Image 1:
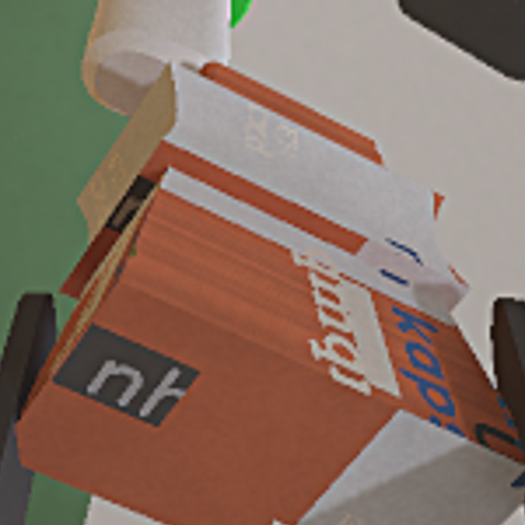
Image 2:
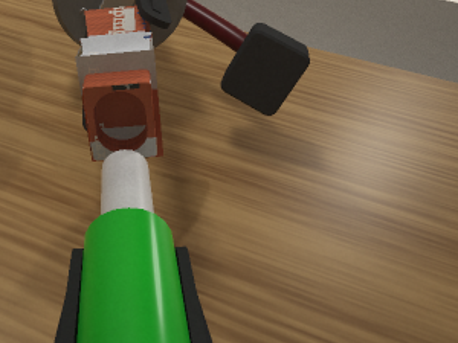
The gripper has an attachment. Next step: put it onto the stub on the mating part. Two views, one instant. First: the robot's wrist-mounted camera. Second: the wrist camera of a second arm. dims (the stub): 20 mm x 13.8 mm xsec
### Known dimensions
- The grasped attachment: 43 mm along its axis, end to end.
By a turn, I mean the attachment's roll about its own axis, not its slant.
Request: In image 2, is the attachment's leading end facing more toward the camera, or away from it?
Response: toward
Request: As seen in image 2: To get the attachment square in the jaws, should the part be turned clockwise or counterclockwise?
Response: clockwise
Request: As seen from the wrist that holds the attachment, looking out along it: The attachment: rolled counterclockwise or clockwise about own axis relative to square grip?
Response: clockwise
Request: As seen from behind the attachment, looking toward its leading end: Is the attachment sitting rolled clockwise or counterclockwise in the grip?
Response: clockwise
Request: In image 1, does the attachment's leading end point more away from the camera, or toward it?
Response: away
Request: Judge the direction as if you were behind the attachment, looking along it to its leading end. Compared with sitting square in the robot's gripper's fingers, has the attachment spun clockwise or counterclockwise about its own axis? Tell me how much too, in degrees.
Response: 32° clockwise
